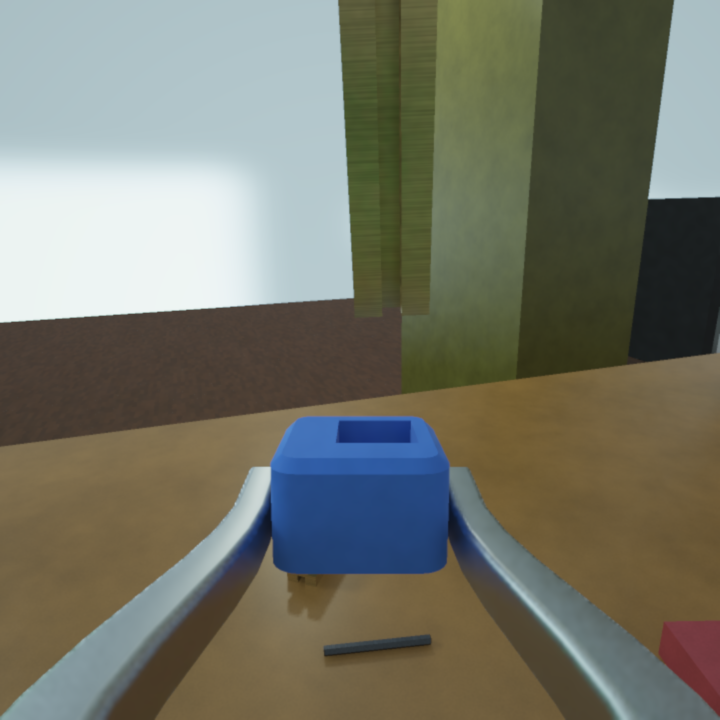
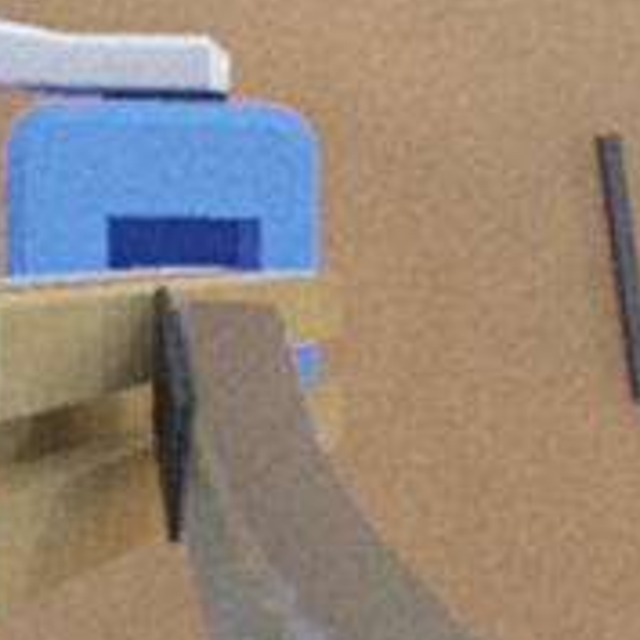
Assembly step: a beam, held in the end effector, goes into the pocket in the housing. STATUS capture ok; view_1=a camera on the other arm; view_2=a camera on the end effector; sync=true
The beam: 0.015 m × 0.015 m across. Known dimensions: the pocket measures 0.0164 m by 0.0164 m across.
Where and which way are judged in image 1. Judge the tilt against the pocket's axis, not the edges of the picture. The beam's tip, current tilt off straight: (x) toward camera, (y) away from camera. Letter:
y
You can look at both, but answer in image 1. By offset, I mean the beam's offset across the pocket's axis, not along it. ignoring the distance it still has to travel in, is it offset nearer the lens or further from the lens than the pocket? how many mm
further from the lens, 5 mm
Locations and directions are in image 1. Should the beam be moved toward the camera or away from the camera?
toward the camera
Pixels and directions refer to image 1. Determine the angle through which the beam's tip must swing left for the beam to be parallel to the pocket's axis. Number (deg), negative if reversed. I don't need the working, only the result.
2
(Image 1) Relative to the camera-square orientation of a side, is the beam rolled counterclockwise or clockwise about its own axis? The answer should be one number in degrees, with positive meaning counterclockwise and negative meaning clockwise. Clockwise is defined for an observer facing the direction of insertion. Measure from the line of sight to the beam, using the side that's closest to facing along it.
3
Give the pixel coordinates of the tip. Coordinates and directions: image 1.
(389,301)
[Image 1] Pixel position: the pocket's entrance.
(376,431)
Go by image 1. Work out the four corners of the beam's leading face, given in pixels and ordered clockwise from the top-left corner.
(354,288), (421,286), (429,314), (354,317)
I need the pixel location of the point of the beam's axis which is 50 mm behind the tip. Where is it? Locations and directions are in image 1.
(385,22)
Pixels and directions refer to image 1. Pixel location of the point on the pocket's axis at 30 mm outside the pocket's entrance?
(376,288)
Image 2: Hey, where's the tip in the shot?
(260,353)
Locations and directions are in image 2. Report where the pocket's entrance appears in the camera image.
(183,293)
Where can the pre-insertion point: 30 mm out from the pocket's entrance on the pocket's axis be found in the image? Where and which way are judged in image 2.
(215,322)
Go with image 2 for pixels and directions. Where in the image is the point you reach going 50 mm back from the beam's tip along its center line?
(82,396)
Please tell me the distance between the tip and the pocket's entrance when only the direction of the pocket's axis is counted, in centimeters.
2.7 cm
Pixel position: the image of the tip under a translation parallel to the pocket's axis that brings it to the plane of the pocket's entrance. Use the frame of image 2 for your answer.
(225,322)
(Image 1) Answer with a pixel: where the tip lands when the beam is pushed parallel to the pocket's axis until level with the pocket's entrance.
(388,425)
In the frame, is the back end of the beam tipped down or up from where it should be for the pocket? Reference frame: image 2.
up
